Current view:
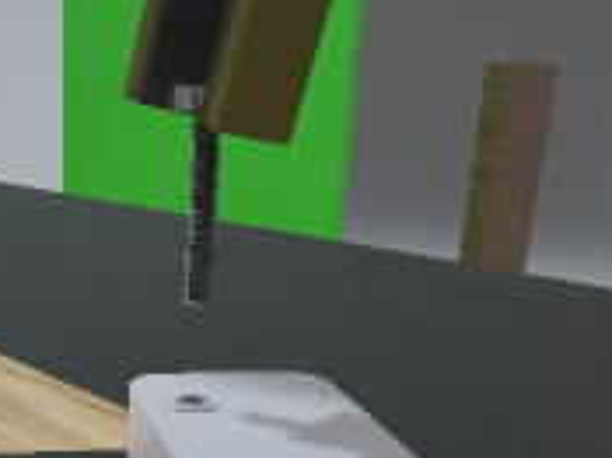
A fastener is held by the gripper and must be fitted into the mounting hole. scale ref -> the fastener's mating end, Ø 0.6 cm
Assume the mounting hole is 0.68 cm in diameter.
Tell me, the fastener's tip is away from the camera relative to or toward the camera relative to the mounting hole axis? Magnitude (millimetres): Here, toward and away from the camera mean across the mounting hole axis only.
Can't tell exactly from this view: probably between 8.0 mm toward and 3.0 mm away. I'd look again from closer, or from another side.
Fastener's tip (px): [198, 302]
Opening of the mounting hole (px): [192, 400]
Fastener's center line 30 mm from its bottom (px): [206, 144]
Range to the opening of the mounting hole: 23.2 cm
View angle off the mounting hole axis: 72 degrees
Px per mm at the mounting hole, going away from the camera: 1.5
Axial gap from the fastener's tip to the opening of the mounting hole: 20.2 mm
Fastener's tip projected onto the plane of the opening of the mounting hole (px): [193, 399]
